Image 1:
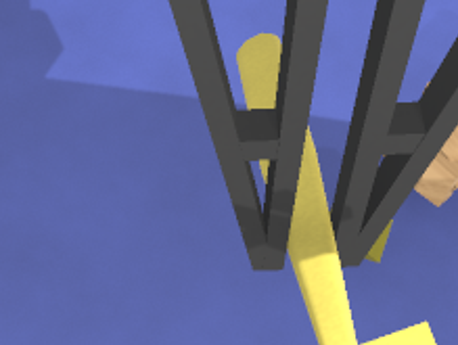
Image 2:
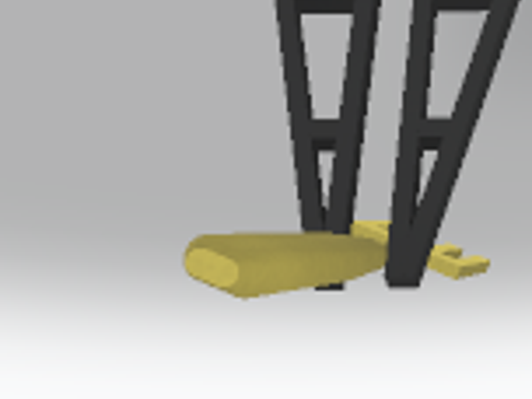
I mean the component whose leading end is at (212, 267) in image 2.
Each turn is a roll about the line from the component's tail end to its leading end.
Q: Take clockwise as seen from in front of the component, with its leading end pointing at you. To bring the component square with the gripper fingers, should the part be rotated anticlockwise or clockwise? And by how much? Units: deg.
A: 22° anticlockwise
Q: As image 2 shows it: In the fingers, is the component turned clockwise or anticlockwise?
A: Clockwise
